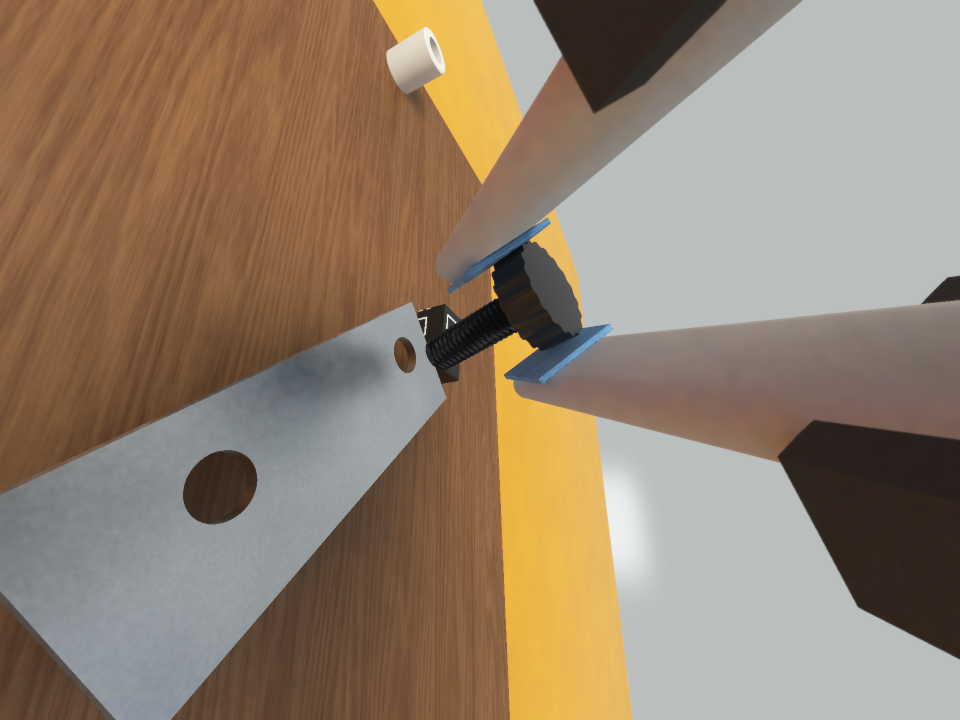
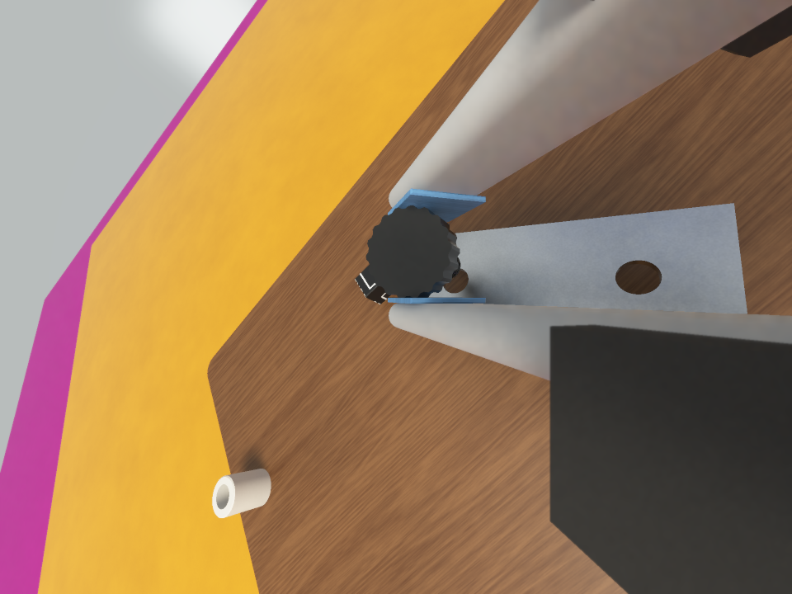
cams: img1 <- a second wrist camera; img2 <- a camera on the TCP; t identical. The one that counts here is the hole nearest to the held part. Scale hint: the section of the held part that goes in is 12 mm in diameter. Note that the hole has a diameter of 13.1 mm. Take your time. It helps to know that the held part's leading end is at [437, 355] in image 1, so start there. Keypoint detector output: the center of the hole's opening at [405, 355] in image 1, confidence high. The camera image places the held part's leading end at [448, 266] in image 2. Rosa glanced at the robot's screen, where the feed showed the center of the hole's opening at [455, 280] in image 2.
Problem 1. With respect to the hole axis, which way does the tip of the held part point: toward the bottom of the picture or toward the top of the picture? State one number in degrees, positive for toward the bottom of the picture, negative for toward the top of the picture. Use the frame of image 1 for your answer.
14.6
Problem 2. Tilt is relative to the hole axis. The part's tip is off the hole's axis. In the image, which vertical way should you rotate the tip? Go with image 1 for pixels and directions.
Up
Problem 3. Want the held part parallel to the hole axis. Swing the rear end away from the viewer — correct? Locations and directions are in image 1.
Yes
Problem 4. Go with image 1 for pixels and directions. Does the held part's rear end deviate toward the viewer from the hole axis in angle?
Yes
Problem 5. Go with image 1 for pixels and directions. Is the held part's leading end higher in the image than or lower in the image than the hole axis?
Lower
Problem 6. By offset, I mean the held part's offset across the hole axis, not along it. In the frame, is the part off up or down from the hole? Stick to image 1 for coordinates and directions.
down
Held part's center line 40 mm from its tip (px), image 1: [535, 298]
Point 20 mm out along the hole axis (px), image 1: [455, 344]
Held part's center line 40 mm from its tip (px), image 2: [413, 254]
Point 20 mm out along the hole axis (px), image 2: [438, 264]
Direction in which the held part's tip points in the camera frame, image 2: [0.44, 0.00, 0.90]
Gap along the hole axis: 13.2 mm
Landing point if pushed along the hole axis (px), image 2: [458, 276]
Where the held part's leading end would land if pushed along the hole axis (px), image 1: [405, 361]
